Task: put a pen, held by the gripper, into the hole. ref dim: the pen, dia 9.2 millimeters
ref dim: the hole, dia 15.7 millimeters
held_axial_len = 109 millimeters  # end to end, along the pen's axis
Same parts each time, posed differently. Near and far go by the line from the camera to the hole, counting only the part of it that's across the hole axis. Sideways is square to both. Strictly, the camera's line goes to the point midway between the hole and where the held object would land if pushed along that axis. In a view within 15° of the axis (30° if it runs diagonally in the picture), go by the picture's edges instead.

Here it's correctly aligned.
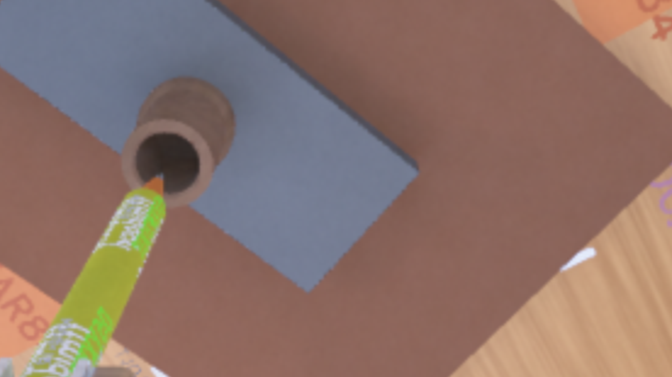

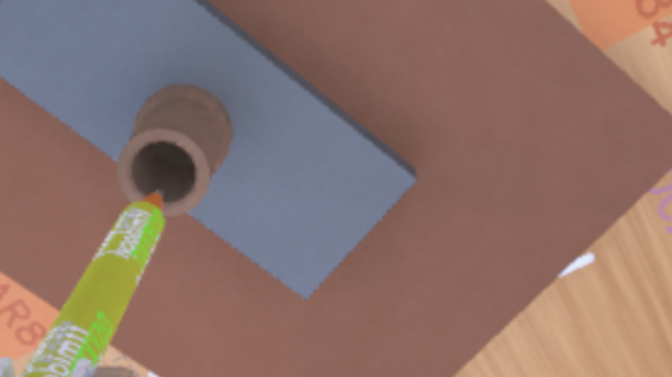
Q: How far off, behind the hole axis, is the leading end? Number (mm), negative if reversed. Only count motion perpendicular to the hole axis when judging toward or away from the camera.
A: 2
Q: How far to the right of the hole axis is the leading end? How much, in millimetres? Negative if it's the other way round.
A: 1
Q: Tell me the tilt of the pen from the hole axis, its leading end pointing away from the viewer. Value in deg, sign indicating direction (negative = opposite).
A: 3
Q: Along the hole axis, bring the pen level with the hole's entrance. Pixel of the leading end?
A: (163,182)
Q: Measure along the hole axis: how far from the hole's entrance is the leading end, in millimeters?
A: 6 mm

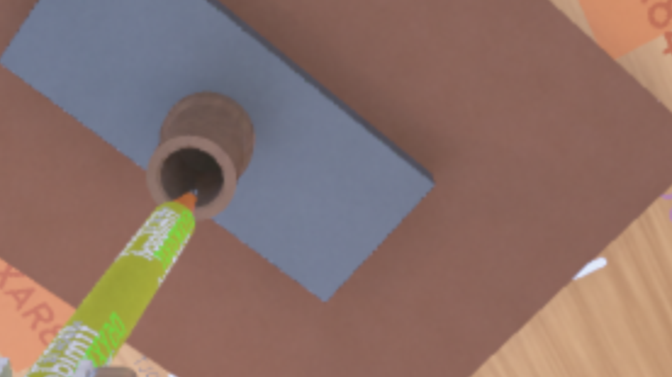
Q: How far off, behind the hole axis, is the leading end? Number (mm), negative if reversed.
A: -2
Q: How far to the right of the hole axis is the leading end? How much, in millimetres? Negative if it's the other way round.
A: 2
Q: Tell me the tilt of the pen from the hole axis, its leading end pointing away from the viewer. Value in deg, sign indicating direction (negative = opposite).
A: 0
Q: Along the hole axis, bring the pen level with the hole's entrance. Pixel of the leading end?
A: (201,174)
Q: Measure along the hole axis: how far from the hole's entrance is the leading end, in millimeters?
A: 12 mm

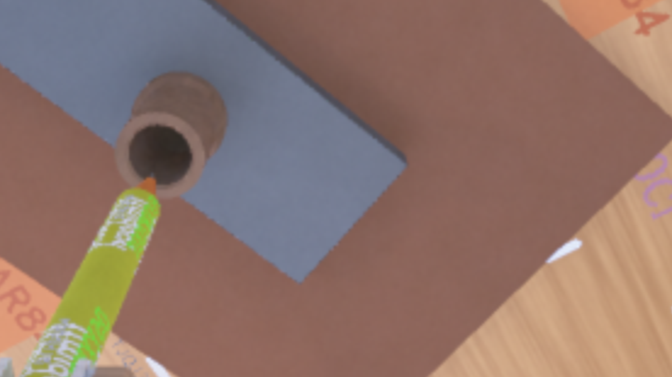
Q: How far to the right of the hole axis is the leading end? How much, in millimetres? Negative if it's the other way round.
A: 1
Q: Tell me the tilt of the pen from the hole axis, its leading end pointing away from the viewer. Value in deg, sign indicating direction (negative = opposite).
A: 1
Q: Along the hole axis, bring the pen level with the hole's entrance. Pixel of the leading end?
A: (164,156)
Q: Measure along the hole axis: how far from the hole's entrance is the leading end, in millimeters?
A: 14 mm

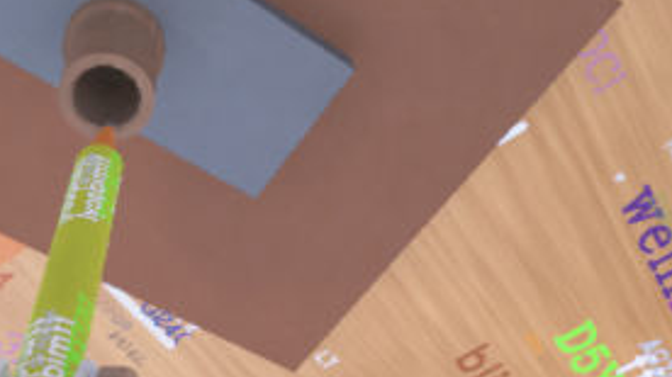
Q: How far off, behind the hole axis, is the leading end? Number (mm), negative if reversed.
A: 1
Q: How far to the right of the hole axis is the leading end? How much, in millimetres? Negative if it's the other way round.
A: 2
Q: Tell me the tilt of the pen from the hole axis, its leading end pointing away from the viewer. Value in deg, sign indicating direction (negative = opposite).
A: 1
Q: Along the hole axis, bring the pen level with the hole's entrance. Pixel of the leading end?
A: (113,102)
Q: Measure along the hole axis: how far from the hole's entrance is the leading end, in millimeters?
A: 11 mm

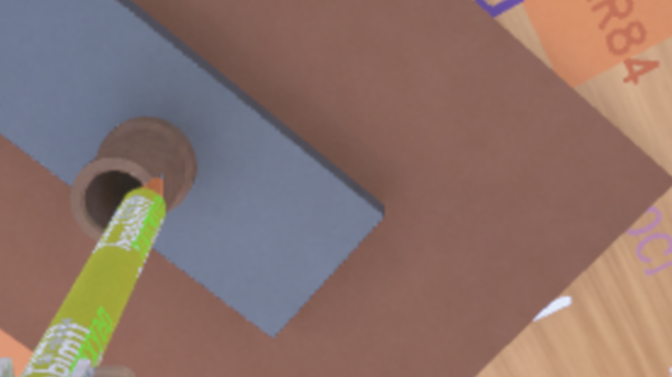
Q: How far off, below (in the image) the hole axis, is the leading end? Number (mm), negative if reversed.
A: -7
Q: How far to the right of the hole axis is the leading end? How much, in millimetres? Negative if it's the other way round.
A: 11
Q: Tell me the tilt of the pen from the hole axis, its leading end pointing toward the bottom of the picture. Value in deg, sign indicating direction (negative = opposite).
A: -3
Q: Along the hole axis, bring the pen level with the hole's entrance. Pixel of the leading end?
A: (161,175)
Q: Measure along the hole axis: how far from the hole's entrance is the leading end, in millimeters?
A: 0 mm

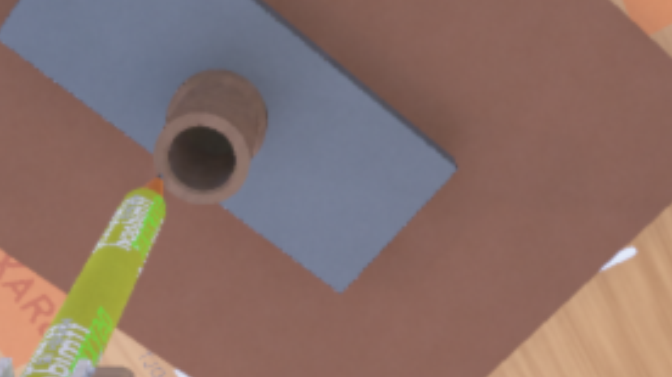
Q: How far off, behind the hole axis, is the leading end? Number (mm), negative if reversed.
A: 8
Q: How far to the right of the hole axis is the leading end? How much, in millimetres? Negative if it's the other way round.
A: -7
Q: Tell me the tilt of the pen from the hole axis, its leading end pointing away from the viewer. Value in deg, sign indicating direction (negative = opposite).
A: 0
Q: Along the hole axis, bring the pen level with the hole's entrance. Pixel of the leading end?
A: (161,175)
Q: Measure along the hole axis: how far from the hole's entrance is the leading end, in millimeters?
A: 0 mm

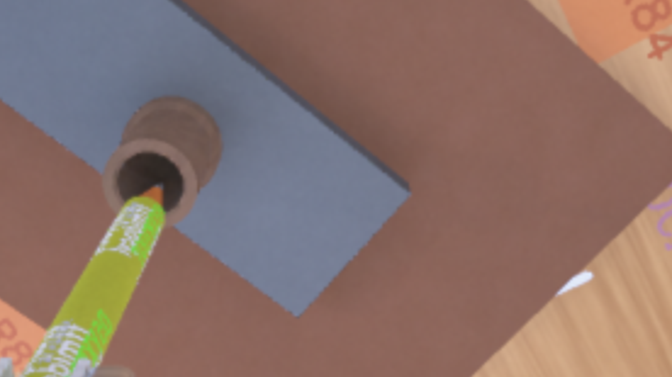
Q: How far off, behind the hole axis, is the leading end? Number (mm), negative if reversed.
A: -1
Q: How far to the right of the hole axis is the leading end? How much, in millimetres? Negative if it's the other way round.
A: 2
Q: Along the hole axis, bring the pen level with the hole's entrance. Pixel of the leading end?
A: (160,185)
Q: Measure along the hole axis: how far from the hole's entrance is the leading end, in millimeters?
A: 0 mm
